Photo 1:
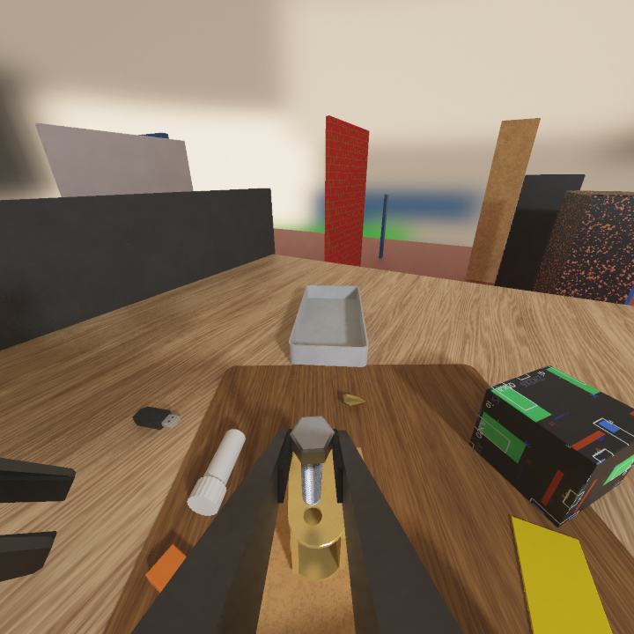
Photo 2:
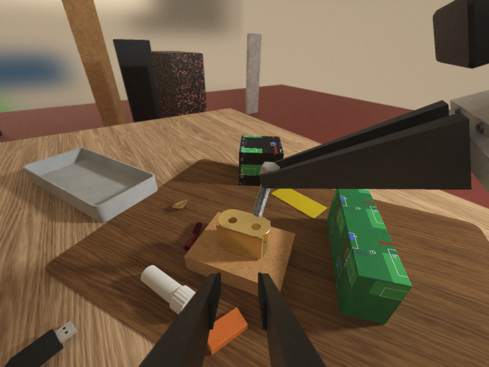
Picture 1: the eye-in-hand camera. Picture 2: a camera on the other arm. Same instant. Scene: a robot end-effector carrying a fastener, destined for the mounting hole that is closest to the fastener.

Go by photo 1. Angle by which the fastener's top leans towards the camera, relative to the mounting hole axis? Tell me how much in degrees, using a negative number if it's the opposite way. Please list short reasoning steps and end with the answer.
Leading end at [311, 495]
50 mm back along its center line: [312, 441]
If it were straight, that would be at [310, 424]
The difference has a component of 16.4 px closer to the camera
At about 1.9 px/mm, that's 16.4 / 1.9 = 8.6 mm
Its top leans asin(8.6 / 50) = 10° that way, so its leading end points farther from the camera
So: 10
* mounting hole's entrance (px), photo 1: [312, 515]
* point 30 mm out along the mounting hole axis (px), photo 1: [312, 479]
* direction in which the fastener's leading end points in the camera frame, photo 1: [-0.02, 0.81, 0.58]
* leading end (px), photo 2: [257, 213]
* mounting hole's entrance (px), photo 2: [255, 226]
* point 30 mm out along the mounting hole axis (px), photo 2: [257, 204]
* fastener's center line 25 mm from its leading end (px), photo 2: [263, 194]
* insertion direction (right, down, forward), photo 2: [-0.02, 0.84, 0.54]
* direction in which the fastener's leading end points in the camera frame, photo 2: [-0.18, 0.80, 0.57]
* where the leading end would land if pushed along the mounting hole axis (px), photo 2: [256, 227]
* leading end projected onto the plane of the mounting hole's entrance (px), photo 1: [311, 516]
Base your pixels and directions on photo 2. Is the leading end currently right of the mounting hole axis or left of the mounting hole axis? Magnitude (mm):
0.5 mm right
